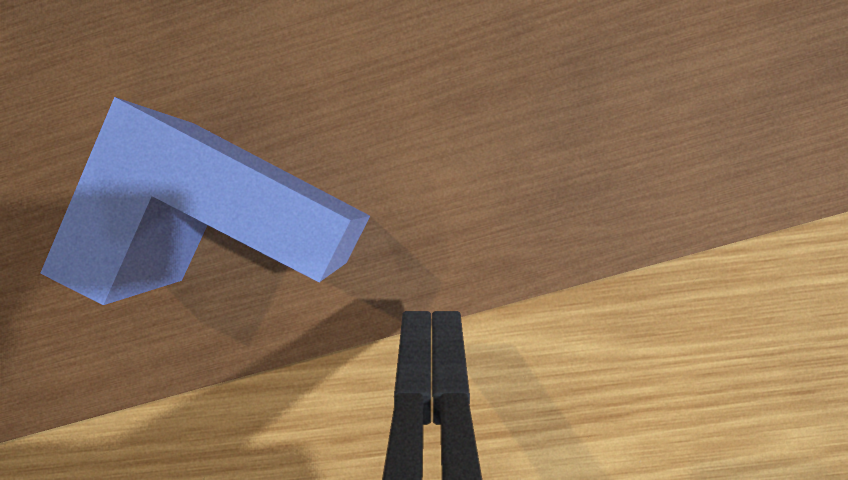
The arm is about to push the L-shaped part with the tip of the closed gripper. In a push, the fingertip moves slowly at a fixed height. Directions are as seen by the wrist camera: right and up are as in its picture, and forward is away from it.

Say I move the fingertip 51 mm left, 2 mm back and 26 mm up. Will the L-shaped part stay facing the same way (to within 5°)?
Yes

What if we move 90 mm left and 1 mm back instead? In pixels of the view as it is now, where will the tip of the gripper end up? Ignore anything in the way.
(135, 325)
